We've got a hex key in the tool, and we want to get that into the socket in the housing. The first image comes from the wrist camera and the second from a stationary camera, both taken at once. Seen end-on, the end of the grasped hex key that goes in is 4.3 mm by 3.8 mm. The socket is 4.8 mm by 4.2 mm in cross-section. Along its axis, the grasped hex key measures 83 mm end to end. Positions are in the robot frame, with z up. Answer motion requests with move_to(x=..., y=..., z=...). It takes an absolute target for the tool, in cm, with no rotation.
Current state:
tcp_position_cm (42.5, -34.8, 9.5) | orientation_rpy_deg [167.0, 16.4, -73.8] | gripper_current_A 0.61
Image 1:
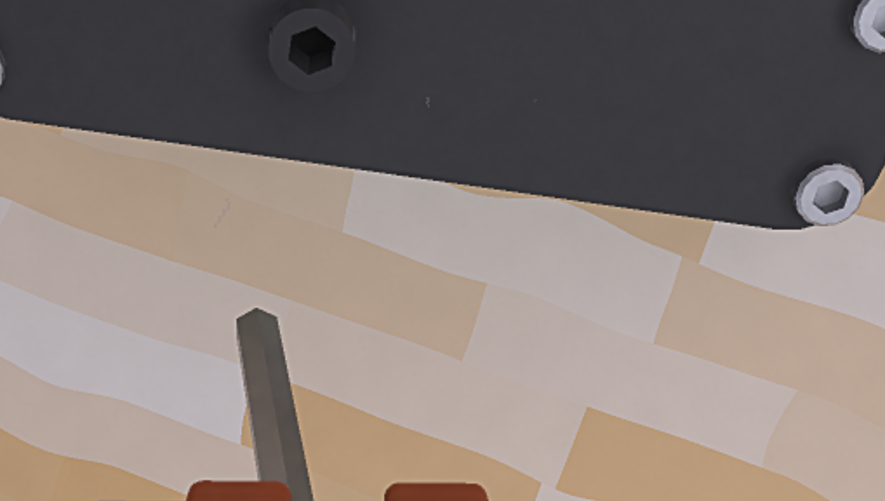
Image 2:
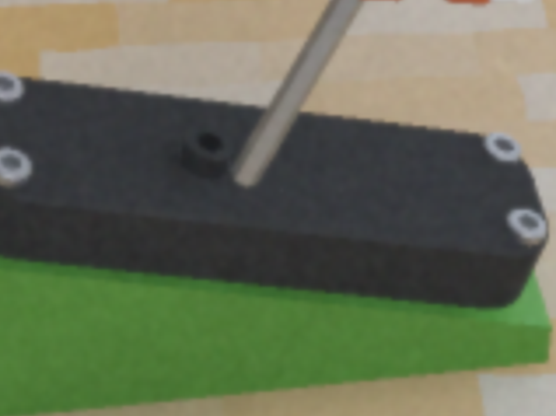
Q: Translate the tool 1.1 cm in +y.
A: move_to(x=42.5, y=-33.7, z=9.5)
